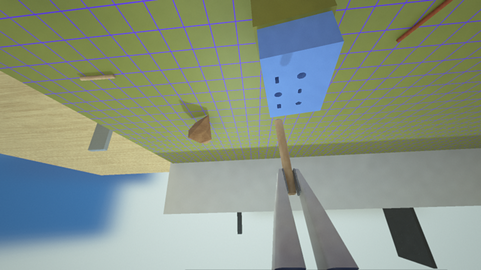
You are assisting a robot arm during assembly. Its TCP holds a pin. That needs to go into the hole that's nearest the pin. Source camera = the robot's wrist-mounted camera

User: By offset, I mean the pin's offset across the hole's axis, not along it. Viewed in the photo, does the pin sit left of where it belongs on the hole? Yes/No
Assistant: Yes
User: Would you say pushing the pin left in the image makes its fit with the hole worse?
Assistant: Yes
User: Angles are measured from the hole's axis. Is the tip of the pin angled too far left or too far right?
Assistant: Too far left
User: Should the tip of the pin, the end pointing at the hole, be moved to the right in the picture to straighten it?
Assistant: Yes
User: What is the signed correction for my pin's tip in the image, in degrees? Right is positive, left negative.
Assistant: 2.5°
